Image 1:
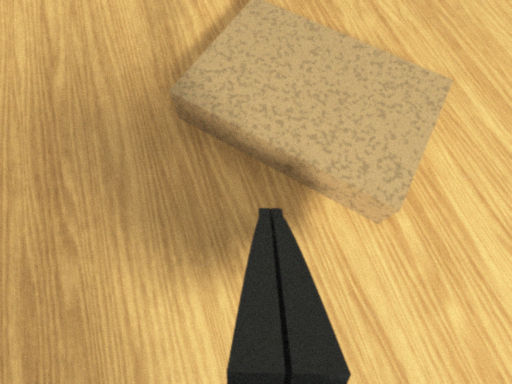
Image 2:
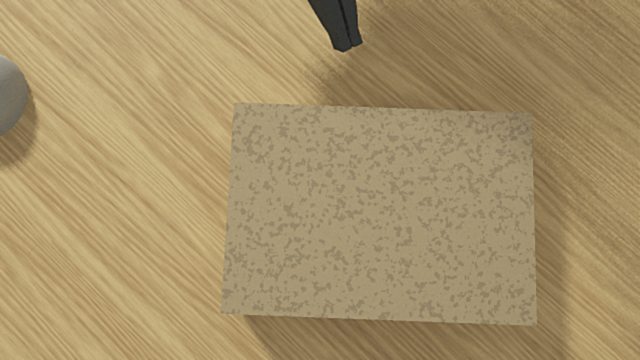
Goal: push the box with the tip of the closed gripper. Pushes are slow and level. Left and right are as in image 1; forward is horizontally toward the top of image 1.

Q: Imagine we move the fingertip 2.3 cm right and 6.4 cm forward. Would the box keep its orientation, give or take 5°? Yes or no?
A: Yes
